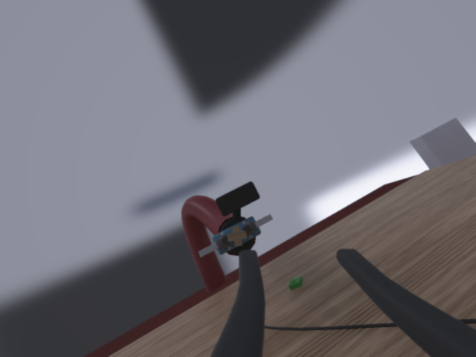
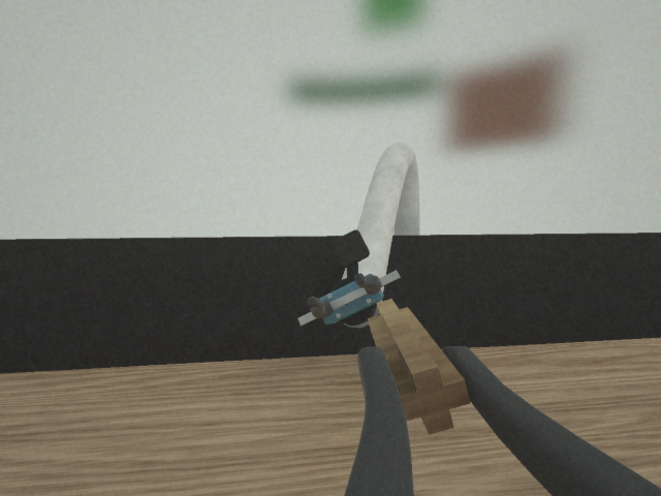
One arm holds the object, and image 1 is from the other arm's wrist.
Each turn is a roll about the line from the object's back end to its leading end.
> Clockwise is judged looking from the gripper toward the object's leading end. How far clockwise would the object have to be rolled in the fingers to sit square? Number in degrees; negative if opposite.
+16

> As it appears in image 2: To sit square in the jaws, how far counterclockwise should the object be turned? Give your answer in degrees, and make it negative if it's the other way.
-16

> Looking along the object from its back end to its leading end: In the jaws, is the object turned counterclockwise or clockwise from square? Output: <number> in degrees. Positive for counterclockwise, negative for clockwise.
+16

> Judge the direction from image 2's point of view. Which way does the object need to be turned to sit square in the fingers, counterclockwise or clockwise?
clockwise
